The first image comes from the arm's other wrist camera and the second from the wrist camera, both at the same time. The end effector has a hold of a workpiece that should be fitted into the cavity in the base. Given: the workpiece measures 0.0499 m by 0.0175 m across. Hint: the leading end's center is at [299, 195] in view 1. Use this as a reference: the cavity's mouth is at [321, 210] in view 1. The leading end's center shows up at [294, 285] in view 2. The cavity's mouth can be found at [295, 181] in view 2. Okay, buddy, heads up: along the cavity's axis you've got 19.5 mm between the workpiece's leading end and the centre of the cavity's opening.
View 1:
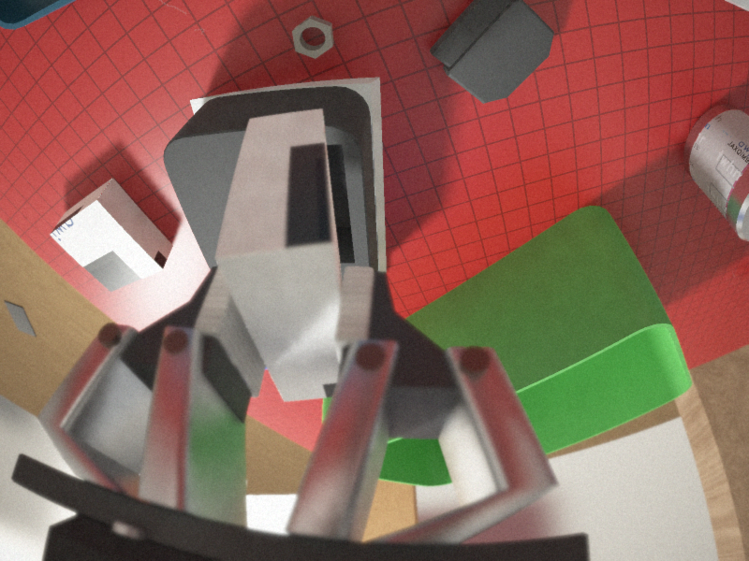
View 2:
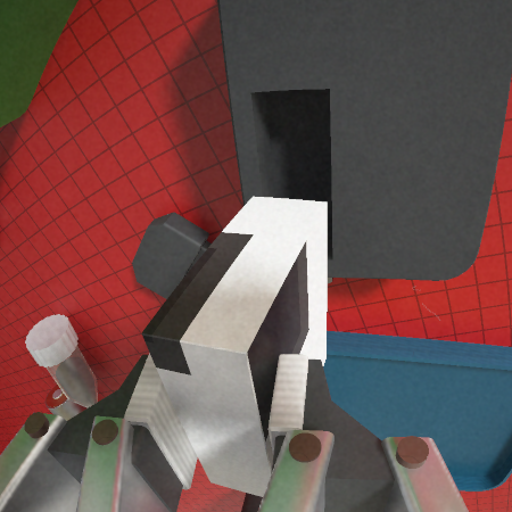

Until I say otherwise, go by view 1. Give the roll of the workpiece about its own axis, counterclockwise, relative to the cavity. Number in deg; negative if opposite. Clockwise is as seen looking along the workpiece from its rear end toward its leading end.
-1
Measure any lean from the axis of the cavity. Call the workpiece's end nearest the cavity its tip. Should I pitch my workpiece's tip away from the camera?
No.
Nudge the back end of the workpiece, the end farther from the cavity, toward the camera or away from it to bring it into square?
Away from it
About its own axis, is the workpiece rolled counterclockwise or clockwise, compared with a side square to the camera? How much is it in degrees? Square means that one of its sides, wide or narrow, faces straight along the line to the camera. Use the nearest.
Counterclockwise, 9°
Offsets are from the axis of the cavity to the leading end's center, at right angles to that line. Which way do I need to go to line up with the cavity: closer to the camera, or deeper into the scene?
Deeper into the scene.
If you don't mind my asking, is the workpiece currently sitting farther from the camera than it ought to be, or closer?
closer
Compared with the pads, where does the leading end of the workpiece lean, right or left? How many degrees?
Left, 11°
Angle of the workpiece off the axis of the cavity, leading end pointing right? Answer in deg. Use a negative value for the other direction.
-11
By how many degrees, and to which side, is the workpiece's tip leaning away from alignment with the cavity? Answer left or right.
11 degrees, left
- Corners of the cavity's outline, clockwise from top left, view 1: [280, 146], [342, 144], [355, 263], [306, 262]
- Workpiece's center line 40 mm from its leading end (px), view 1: [300, 313]
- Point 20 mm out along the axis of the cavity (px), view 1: [311, 251]
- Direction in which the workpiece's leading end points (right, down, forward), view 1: [-0.13, -0.74, 0.66]
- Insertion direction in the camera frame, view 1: [0.06, -0.75, 0.66]
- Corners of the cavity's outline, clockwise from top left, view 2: [250, 92], [329, 88], [332, 259], [269, 259]
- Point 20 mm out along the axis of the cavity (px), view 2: [287, 214]
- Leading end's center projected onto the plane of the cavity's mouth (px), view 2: [300, 246]
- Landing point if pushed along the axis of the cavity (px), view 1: [312, 158]
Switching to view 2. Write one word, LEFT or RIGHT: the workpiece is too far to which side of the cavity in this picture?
RIGHT
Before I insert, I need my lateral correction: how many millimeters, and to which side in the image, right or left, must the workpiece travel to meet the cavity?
5 mm, left
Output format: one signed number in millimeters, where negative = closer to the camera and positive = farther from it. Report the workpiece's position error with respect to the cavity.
20
